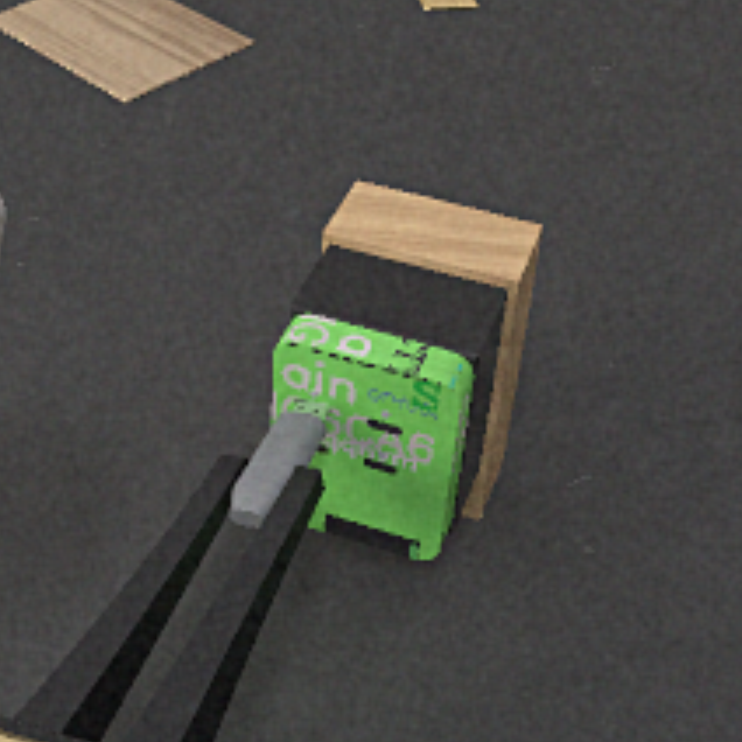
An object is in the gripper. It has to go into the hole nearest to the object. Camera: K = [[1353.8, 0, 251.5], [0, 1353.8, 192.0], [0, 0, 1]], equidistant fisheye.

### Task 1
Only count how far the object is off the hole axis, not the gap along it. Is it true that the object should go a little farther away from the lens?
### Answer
Yes
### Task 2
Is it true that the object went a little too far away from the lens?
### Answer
No
